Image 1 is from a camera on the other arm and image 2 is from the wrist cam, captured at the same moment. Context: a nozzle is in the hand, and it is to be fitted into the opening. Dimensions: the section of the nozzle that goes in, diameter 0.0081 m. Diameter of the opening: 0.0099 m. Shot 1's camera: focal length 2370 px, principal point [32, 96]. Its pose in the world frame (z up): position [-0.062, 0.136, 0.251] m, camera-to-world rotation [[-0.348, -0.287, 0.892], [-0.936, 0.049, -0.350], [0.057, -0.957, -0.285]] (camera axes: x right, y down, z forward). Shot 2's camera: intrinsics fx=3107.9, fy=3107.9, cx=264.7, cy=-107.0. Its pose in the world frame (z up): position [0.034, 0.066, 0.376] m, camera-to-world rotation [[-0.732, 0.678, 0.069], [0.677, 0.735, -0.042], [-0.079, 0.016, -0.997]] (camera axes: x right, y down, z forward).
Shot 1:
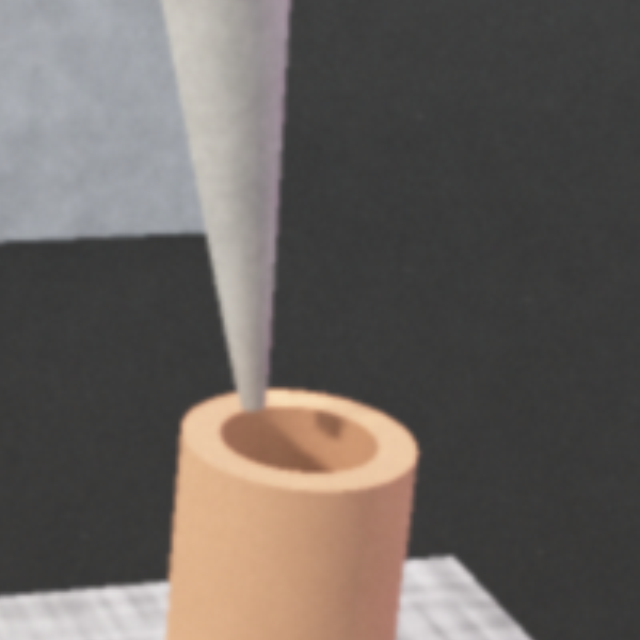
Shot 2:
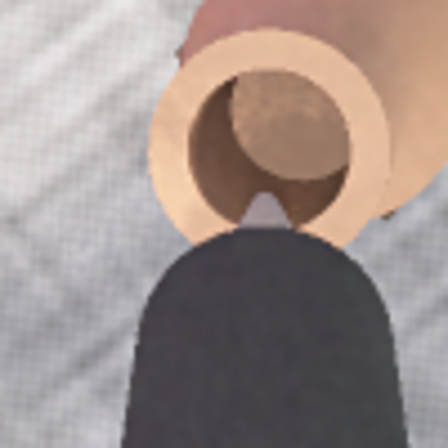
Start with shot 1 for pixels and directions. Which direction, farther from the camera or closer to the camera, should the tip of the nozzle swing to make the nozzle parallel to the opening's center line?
closer
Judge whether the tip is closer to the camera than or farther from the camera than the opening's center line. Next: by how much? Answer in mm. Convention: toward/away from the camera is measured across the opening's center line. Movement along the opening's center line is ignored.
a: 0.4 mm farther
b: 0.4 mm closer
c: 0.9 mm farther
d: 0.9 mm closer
c
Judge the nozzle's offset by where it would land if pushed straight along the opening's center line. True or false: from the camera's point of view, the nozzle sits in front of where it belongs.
False
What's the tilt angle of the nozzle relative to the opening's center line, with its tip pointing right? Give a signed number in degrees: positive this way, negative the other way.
8
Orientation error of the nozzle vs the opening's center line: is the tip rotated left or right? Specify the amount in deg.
right, 8 degrees
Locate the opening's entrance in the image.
[298, 438]
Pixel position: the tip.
[253, 405]
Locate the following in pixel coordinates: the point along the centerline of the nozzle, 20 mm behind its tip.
[232, 102]
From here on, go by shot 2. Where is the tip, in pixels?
[265, 205]
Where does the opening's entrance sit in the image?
[269, 150]
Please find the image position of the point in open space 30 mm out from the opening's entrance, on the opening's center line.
[223, 209]
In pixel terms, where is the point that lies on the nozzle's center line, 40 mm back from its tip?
[265, 411]
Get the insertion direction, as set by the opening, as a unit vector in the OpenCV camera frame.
[0.08, -0.02, 1.00]
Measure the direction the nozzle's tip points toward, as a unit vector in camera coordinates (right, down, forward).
[0.00, -0.14, 0.99]
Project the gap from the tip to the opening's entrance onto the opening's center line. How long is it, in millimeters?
1.5 mm
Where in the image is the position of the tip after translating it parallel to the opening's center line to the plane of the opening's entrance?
[267, 202]
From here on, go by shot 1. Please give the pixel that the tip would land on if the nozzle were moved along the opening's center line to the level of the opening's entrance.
[251, 427]
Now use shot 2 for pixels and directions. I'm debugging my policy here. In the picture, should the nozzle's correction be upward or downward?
Upward
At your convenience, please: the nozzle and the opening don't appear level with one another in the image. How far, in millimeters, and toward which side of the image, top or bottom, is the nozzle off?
Toward the bottom, 3.1 mm
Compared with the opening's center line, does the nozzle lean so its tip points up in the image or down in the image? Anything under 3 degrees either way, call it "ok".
up
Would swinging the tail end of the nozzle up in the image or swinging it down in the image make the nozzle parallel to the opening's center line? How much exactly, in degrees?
up, 7 degrees
